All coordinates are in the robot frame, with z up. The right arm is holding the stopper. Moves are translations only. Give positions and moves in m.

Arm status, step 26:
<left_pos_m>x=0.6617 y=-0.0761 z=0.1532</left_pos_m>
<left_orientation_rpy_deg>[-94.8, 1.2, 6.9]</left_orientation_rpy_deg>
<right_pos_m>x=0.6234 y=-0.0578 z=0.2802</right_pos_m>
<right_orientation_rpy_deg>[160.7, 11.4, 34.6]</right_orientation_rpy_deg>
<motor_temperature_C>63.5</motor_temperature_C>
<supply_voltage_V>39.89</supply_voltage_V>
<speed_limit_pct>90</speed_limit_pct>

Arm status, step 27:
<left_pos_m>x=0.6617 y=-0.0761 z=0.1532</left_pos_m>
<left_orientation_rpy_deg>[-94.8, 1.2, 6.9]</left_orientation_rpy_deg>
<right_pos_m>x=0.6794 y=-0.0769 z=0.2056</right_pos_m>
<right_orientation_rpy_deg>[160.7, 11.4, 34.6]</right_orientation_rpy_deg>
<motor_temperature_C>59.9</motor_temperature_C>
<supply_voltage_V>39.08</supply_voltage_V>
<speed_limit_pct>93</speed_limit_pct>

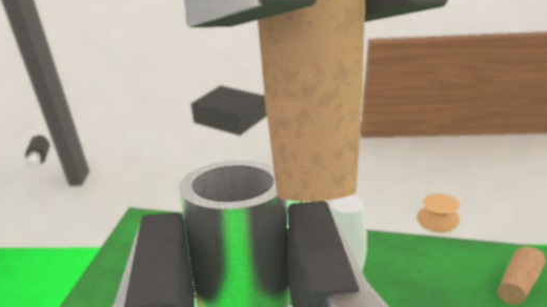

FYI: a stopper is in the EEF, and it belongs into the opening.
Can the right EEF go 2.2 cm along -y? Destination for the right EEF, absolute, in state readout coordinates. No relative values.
x=0.6794 y=-0.0989 z=0.2056
